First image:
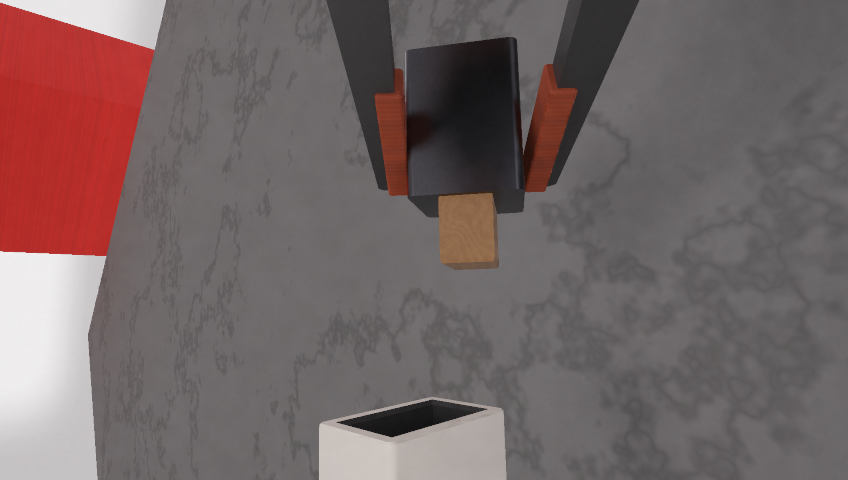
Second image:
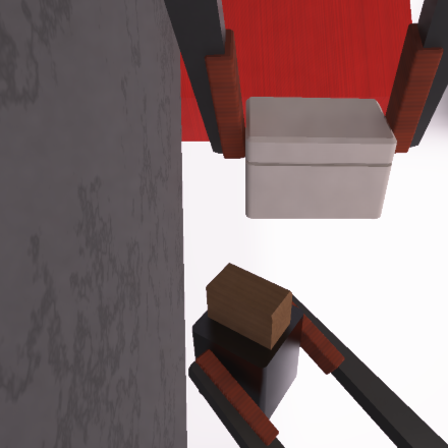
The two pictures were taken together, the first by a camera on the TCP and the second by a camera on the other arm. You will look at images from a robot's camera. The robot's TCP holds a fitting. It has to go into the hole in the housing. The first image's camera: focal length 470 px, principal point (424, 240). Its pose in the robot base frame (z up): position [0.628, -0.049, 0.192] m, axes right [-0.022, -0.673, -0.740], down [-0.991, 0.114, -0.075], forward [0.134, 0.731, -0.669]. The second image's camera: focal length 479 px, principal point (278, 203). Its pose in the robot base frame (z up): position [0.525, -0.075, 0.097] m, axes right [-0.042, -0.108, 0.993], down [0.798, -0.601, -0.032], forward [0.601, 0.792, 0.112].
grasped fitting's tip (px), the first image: (472, 266)
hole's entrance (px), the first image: (415, 415)
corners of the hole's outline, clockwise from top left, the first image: (342, 422), (432, 400), (482, 409), (392, 435)
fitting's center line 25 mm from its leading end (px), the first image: (468, 169)
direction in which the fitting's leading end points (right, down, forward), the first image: [0.02, 0.99, -0.13]
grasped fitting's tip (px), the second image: (249, 287)
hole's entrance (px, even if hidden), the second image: (309, 193)
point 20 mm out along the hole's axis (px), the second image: (304, 246)
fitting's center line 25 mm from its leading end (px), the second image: (248, 337)
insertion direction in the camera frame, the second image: [0.04, -0.80, -0.60]
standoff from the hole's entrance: 33.7 mm
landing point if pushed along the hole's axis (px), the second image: (249, 201)
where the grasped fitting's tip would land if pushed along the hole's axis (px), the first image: (477, 404)
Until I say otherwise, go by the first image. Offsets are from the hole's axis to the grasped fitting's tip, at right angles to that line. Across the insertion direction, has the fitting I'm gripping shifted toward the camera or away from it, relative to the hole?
It has shifted away from the camera.
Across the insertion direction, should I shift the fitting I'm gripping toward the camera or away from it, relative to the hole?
I should shift it toward the camera.
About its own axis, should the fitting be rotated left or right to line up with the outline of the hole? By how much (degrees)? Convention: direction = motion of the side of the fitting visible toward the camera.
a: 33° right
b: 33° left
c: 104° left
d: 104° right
b
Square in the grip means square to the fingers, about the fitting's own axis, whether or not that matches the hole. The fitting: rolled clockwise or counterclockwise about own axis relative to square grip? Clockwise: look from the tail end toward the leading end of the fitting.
clockwise
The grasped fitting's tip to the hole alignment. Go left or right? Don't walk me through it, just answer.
left
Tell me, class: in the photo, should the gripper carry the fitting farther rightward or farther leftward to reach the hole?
It should carry it farther leftward.
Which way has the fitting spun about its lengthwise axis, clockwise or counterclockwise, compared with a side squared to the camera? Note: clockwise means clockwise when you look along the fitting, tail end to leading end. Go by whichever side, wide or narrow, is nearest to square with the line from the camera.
clockwise
